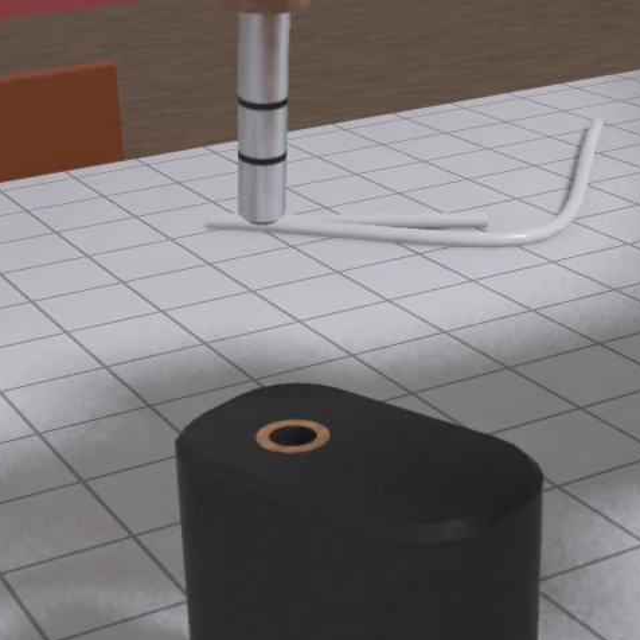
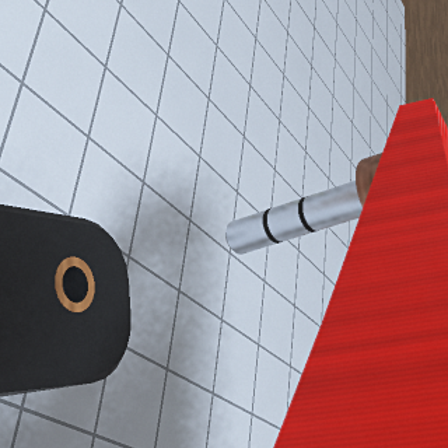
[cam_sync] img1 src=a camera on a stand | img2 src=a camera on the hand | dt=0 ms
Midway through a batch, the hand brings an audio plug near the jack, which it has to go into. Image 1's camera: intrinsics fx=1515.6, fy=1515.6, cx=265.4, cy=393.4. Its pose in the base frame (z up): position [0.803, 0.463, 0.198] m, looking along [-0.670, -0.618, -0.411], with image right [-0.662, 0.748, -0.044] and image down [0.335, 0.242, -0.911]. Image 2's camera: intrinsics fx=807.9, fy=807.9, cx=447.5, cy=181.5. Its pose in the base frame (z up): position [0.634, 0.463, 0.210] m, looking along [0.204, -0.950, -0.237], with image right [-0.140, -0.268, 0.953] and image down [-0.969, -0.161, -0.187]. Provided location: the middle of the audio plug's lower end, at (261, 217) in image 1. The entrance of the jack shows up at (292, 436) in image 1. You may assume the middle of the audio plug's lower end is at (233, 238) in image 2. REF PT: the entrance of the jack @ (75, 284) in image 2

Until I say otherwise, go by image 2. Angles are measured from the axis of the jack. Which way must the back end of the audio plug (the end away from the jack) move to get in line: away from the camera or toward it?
Away from the camera
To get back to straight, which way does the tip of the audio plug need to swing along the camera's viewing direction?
Toward the camera
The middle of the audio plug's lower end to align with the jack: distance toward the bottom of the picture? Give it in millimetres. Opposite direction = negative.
2.9
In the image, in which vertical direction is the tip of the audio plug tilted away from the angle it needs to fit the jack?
Down
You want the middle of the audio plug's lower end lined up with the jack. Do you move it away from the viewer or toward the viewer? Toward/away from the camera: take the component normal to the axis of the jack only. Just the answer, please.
Toward
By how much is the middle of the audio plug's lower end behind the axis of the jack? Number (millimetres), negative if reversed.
1.8
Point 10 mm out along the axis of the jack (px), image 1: (290, 372)
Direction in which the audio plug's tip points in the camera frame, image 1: [-0.01, 0.84, 0.54]
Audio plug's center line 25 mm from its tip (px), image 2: (349, 201)
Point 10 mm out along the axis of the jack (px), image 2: (120, 276)
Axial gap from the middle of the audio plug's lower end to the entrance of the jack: 33.3 mm
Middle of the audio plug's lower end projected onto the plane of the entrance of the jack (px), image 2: (79, 268)
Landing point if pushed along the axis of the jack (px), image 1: (272, 441)
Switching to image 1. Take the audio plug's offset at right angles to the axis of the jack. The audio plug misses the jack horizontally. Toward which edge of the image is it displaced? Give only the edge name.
left
